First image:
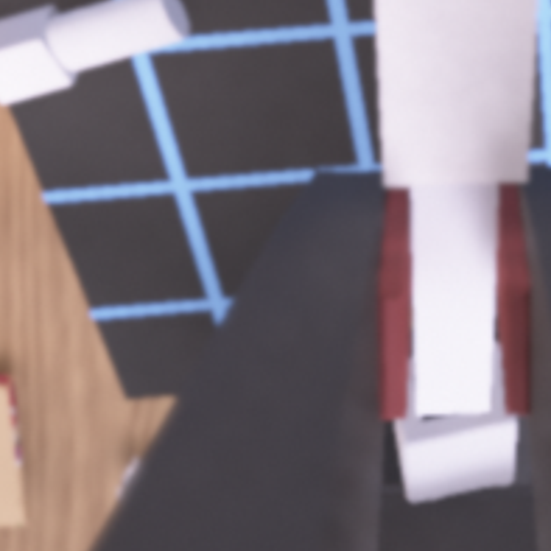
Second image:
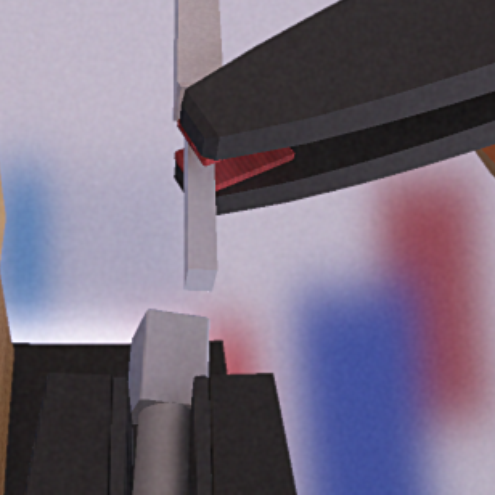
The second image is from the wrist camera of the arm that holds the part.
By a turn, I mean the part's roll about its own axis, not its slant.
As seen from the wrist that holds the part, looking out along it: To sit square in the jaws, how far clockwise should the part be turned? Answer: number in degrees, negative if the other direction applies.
-13
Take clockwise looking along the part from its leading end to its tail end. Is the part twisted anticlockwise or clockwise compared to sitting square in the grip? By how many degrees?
anticlockwise, 13 degrees
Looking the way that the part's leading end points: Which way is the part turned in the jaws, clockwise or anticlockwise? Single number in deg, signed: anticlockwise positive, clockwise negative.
-13
